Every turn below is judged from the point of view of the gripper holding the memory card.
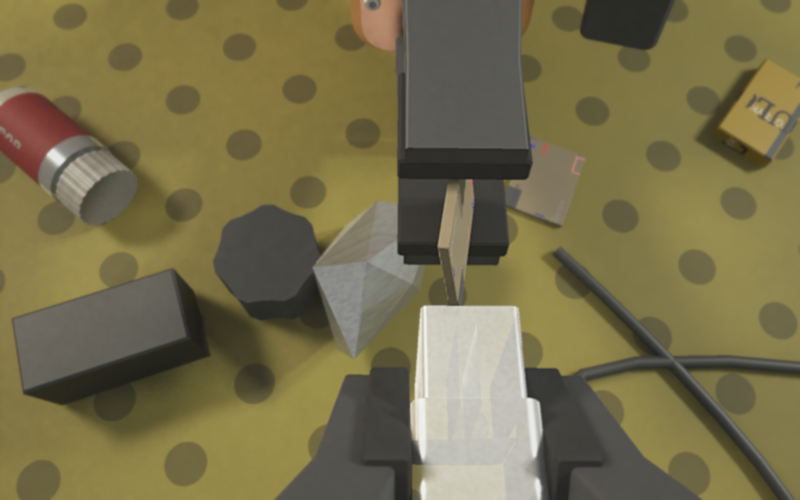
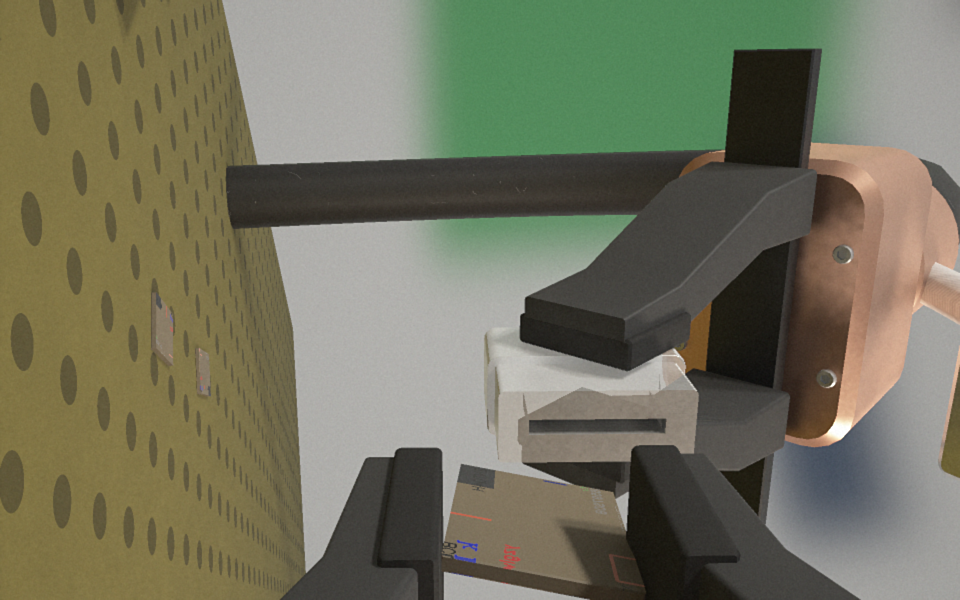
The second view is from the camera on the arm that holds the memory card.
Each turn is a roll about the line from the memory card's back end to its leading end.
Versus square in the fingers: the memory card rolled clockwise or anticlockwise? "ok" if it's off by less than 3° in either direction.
clockwise

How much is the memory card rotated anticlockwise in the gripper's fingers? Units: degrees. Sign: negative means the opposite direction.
-10

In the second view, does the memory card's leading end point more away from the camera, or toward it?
away
